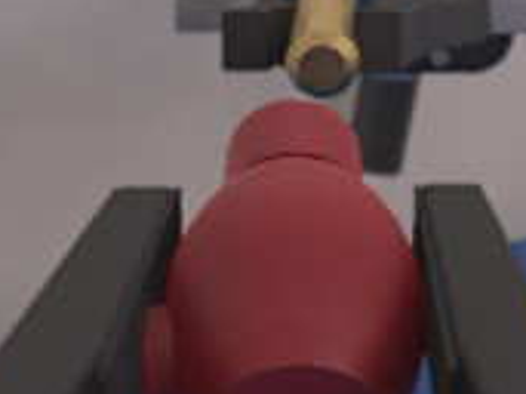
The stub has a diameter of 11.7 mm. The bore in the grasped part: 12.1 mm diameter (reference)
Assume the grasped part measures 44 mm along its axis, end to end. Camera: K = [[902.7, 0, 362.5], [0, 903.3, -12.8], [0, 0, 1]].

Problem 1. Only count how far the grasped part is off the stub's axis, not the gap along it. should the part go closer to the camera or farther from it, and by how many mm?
closer to the camera, 3 mm

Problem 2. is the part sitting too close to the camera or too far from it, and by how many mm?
too far from the camera, 3 mm

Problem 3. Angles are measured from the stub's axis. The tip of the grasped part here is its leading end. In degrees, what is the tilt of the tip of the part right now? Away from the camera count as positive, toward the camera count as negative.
-7.9°

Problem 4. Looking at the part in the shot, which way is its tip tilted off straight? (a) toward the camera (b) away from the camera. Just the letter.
a

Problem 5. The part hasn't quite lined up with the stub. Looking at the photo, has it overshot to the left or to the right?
It has overshot to the left.

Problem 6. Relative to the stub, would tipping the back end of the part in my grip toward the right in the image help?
No
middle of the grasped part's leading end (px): [293, 156]
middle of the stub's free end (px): [322, 68]
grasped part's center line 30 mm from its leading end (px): [295, 319]
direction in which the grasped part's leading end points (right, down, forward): [-0.08, -0.35, 0.93]
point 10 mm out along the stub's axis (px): [321, 88]
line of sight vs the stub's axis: 17.7°
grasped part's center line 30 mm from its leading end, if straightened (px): [277, 281]
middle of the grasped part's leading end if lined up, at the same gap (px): [318, 136]
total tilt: 8.8°
